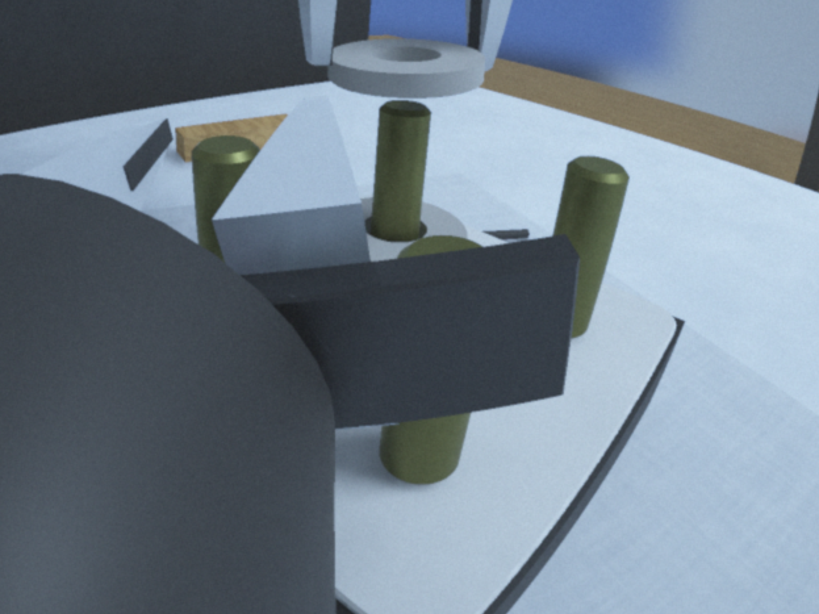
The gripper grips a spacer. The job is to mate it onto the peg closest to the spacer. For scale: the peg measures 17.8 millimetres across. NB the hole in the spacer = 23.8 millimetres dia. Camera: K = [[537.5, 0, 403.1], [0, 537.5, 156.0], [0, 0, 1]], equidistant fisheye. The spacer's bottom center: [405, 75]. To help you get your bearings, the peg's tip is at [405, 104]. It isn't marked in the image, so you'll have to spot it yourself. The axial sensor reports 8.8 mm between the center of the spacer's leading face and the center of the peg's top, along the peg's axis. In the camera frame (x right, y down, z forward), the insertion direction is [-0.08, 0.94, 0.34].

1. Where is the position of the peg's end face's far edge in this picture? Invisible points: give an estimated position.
[406, 100]

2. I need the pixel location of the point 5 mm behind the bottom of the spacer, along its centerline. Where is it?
[406, 61]

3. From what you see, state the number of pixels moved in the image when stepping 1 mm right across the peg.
3.0

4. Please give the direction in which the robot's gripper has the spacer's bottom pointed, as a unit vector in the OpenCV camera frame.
[-0.02, 0.92, 0.40]

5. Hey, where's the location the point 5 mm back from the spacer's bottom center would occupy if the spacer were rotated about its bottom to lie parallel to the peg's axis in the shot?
[407, 61]

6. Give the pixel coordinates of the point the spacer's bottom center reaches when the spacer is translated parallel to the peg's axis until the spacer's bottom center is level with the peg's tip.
[403, 100]

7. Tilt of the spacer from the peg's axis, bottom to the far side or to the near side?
far side

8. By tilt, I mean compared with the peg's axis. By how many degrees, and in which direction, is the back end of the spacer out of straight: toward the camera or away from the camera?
4°, toward the camera

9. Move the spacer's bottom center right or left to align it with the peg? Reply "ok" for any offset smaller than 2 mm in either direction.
ok

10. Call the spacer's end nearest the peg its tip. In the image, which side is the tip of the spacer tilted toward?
Right

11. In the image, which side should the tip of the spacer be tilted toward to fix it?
Left

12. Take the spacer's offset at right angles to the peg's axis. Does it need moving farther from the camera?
No.

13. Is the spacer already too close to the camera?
No
